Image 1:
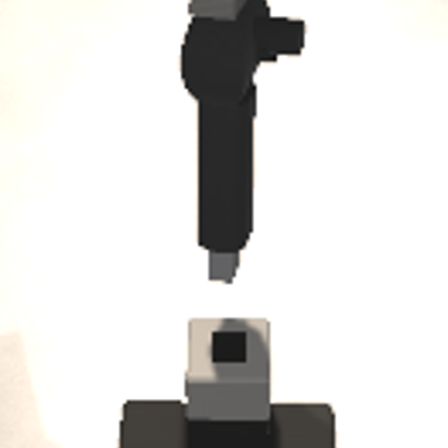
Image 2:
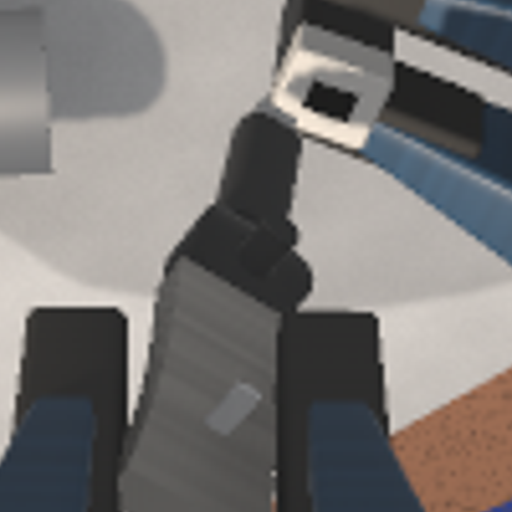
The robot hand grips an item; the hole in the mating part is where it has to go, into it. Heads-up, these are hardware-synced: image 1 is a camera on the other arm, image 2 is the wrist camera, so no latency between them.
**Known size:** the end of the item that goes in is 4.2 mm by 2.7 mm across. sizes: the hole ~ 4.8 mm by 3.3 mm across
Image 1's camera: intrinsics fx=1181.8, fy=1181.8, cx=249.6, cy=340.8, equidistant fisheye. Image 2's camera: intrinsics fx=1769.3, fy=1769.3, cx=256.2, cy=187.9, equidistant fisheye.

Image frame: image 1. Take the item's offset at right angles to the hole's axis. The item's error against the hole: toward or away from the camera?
Away
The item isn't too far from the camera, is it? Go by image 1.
Yes, it is.
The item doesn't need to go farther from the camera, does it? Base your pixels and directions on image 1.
No, it doesn't.
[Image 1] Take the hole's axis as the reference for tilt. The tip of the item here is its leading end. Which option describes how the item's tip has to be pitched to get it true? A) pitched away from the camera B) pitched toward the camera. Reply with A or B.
A
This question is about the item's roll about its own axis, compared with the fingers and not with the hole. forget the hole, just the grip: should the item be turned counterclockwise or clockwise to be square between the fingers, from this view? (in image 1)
counterclockwise
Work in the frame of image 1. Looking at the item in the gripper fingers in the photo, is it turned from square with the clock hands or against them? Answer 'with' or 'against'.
with
